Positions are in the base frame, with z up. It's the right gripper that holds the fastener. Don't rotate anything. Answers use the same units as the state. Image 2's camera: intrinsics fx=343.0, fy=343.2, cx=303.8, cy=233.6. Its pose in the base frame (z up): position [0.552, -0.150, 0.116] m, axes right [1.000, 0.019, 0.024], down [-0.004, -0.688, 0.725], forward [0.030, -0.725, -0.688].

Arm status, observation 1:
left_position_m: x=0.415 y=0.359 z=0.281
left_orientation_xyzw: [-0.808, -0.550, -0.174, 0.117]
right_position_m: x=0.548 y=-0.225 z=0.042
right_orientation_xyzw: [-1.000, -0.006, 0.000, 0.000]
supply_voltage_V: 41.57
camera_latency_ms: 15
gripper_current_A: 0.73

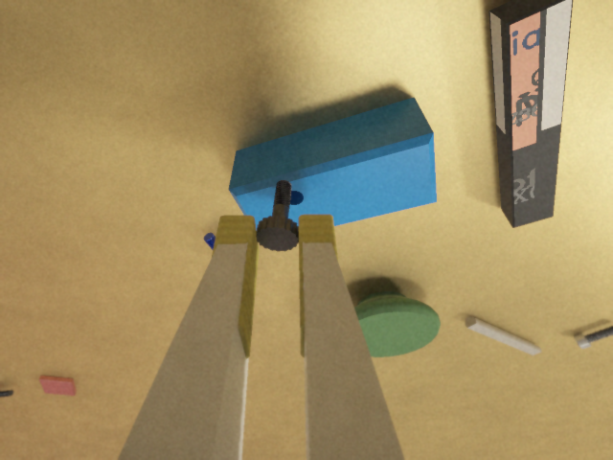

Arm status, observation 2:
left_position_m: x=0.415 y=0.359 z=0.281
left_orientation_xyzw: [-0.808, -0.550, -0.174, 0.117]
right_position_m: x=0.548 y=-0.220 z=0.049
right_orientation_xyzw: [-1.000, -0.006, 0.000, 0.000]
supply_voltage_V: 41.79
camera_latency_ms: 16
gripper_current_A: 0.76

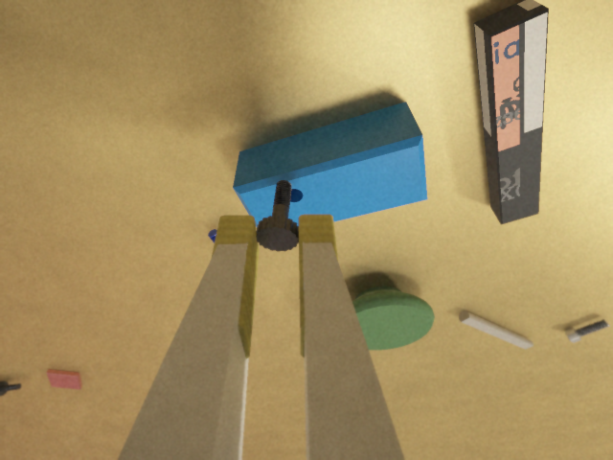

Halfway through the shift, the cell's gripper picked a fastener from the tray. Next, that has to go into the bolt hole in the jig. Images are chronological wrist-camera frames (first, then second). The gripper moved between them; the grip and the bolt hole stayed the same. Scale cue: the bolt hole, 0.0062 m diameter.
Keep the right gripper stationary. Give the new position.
x=0.548 y=-0.220 z=0.049
